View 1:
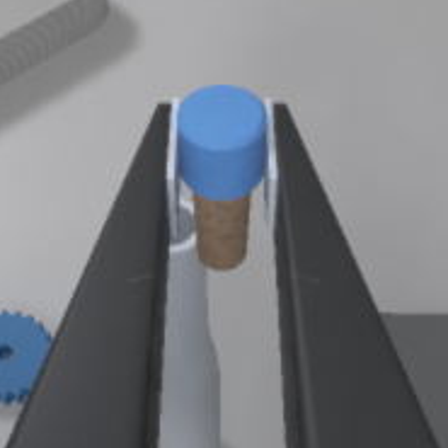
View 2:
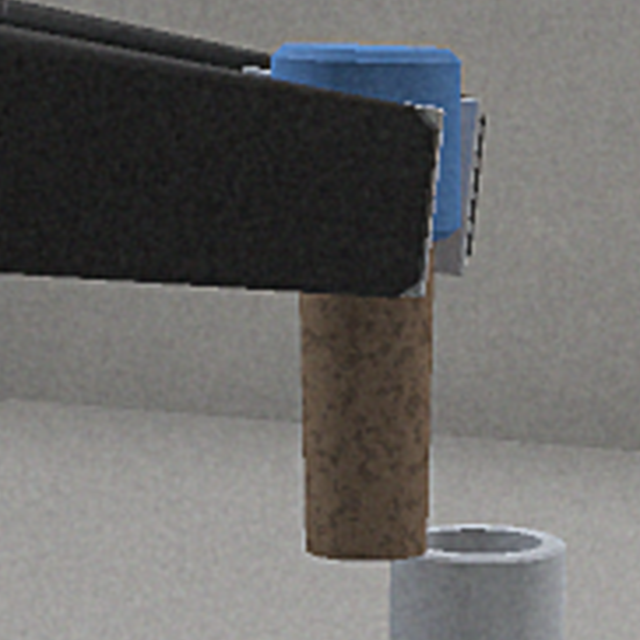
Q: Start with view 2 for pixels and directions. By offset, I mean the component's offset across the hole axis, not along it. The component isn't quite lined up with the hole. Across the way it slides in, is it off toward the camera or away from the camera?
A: toward
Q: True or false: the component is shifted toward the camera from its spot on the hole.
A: True
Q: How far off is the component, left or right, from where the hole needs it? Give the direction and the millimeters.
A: 10.5 mm left
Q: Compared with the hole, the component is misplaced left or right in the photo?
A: Left
